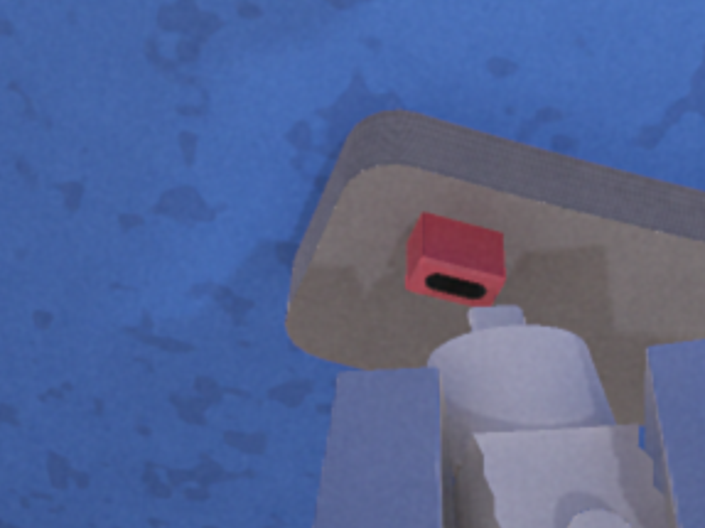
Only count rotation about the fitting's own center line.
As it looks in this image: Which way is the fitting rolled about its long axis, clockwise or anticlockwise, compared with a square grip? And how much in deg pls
Clockwise, 17 degrees
